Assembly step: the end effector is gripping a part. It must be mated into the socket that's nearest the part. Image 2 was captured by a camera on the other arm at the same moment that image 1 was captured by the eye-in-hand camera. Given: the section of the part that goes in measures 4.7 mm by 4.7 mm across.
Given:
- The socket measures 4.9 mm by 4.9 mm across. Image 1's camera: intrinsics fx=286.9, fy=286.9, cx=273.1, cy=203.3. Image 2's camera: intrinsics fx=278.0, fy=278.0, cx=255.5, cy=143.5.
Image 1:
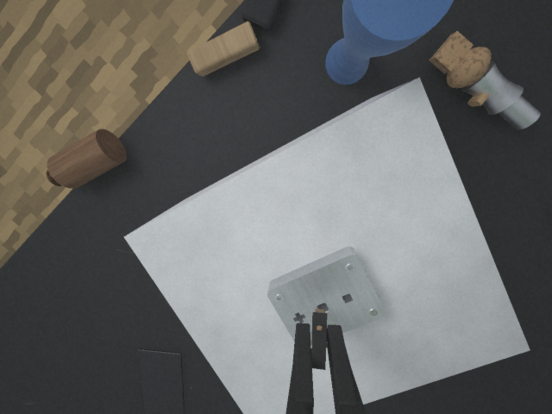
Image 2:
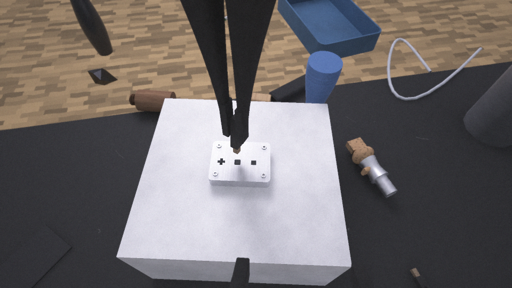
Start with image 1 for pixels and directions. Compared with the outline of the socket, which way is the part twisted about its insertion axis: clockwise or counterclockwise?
It's twisted clockwise.
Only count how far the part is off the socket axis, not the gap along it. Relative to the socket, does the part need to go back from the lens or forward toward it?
Back from the lens, 4 mm.
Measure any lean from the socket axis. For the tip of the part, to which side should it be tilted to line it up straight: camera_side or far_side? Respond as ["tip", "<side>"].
["tip", "camera_side"]
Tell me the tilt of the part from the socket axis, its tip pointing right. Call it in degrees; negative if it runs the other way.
3.6
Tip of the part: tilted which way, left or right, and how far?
3.6° to the right
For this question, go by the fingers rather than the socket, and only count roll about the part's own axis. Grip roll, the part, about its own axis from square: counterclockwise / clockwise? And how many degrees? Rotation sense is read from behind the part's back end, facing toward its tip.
Can't tell exactly from this view: probably between 11.0 degrees clockwise and 18.0 degrees counterclockwise. A closer look or another angle would help.
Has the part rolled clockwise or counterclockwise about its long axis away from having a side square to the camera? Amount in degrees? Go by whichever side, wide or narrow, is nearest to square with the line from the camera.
Can't tell exactly from this view: probably between 10.0 degrees clockwise and 20.0 degrees counterclockwise. A closer look or another angle would help.
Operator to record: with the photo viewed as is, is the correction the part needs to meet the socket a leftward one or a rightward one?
Rightward
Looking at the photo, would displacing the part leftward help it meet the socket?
No
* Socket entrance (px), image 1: (323, 308)
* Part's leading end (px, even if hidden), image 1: (319, 313)
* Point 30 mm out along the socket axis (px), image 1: (328, 352)
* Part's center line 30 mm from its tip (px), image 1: (318, 351)
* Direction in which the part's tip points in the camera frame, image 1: [0.17, -0.10, 0.98]
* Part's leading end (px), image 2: (236, 151)
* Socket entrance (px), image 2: (237, 162)
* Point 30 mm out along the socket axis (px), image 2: (235, 141)
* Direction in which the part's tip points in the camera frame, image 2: [-0.02, 0.71, 0.71]
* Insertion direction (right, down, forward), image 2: [-0.01, 0.57, 0.82]
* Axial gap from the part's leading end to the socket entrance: 9 mm
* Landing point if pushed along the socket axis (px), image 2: (237, 157)
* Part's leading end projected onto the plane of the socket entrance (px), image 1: (318, 302)
